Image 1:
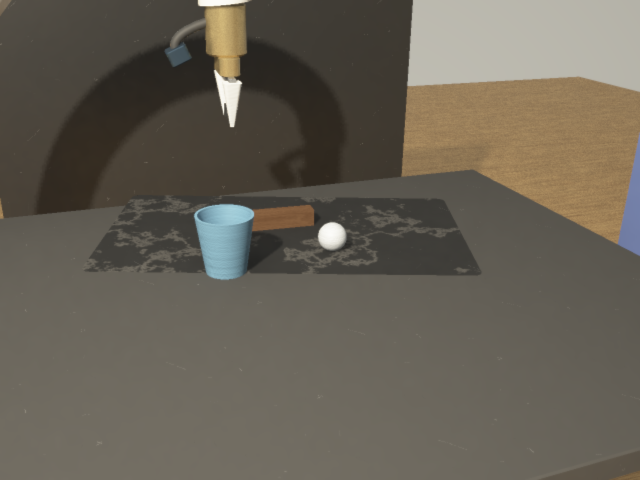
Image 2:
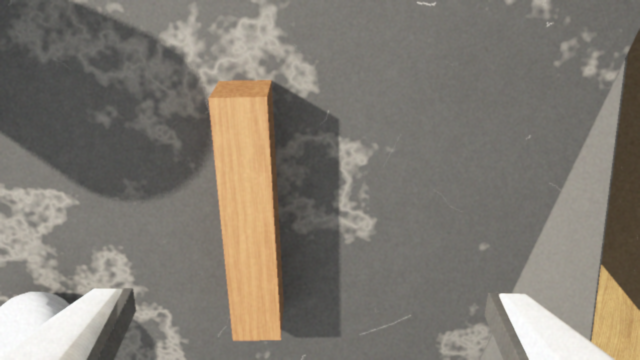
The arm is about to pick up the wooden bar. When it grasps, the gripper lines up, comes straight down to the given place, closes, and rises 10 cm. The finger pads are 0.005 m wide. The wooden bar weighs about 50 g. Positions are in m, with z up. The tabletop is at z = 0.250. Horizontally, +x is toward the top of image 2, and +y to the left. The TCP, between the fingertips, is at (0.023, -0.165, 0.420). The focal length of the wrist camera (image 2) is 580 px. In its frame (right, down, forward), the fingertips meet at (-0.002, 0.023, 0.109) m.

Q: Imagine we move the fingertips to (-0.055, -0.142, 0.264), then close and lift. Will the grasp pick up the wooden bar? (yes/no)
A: yes

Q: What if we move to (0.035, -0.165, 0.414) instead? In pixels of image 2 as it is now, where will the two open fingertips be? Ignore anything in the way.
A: (136, 229) and (484, 234)
